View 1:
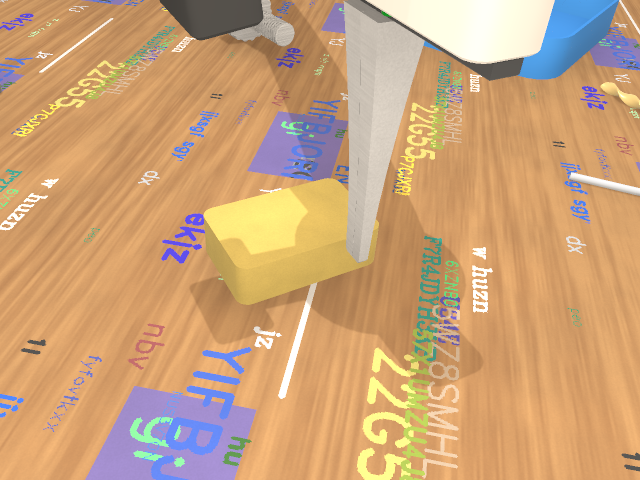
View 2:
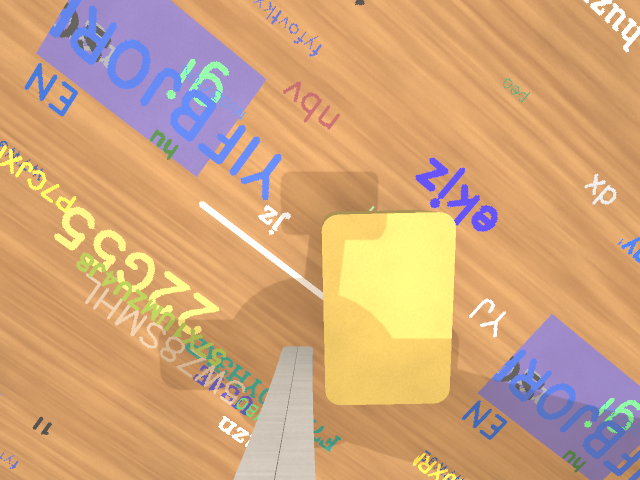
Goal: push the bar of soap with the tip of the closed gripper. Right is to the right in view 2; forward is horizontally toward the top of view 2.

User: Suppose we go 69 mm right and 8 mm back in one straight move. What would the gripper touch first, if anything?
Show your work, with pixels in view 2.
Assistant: Path of the gripper's tip: (298, 351) to (460, 369)
Height above the table: 21 mm to 21 mm
After 6 mm, a finger hits the bar of soap at (325, 349).
Answer: The bar of soap
